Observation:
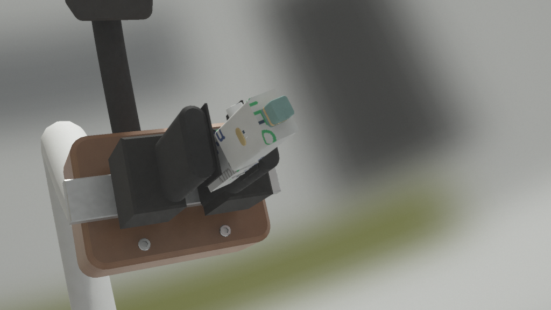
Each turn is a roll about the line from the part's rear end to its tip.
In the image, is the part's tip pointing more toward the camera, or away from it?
toward

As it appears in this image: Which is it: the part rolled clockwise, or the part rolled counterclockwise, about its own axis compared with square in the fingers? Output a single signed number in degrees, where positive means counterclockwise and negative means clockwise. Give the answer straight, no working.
16

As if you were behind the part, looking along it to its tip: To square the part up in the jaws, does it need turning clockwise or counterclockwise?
counterclockwise

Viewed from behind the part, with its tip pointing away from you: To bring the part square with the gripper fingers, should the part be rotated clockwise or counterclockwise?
counterclockwise

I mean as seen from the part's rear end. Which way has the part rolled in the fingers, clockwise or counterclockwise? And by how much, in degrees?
16 deg clockwise
